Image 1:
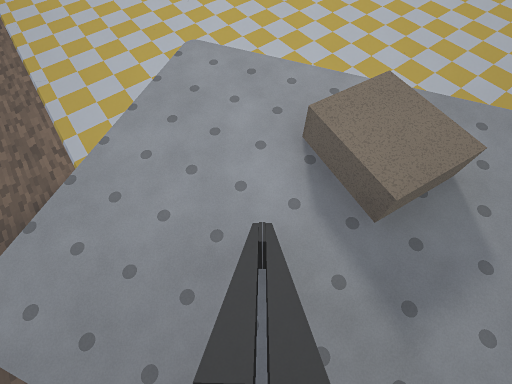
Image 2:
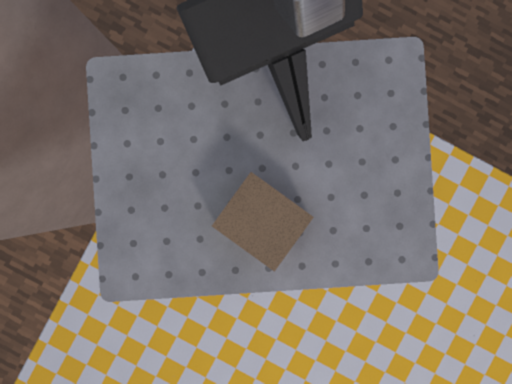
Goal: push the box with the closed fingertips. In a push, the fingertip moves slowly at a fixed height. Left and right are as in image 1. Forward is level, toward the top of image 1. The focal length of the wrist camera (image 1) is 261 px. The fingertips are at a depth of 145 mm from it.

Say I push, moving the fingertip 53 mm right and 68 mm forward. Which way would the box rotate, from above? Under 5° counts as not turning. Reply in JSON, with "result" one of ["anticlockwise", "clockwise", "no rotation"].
{"result": "clockwise"}
